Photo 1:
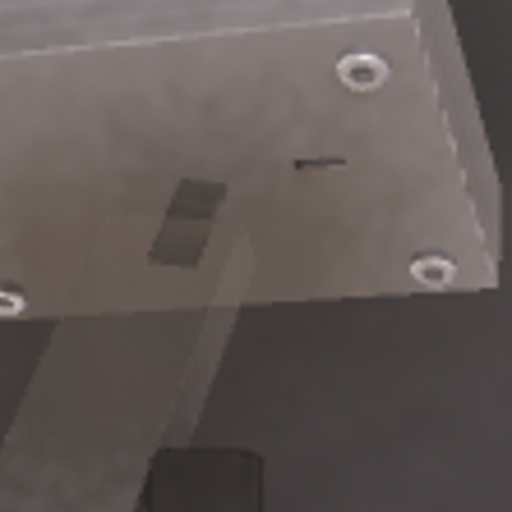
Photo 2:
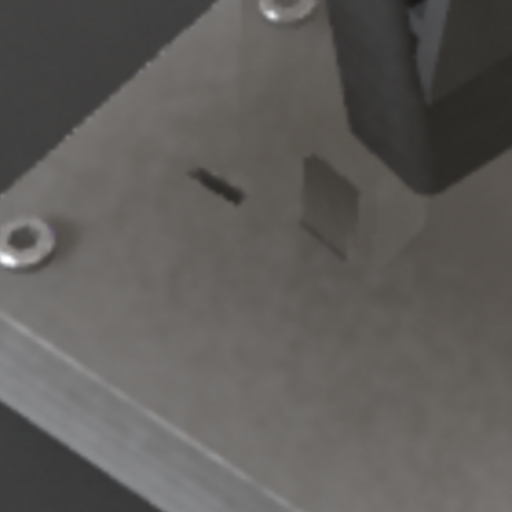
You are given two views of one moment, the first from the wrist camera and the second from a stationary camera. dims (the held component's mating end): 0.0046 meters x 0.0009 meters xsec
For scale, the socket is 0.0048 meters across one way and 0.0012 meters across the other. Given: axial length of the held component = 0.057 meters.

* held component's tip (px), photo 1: [204, 183]
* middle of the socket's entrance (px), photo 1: [318, 164]
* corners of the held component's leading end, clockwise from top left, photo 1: [180, 178], [226, 183], [228, 189], [183, 184]
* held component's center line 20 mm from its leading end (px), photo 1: [128, 367]
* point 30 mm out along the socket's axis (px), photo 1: [280, 461]
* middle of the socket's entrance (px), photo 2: [218, 184]
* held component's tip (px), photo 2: [327, 240]
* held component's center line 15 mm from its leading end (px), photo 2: [335, 128]
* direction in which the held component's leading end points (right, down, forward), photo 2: [-0.08, 0.61, 0.79]
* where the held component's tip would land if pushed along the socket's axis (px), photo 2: [328, 250]
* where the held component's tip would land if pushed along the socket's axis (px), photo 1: [206, 174]

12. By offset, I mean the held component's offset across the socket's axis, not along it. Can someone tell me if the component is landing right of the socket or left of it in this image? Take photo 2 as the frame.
It's landing right of it.

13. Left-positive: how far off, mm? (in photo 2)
-7.3 mm

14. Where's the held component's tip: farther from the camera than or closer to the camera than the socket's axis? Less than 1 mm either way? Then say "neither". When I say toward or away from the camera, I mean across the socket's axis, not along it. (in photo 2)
closer

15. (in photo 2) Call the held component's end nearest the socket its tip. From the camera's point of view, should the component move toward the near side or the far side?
Toward the far side.

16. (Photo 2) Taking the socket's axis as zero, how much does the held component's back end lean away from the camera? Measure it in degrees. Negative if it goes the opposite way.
-8.5

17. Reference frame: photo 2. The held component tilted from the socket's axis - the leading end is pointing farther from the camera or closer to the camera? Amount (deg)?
8.5° farther

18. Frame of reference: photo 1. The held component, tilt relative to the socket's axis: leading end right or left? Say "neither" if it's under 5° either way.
right

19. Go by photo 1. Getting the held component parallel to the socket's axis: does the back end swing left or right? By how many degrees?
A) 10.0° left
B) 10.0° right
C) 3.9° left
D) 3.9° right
B
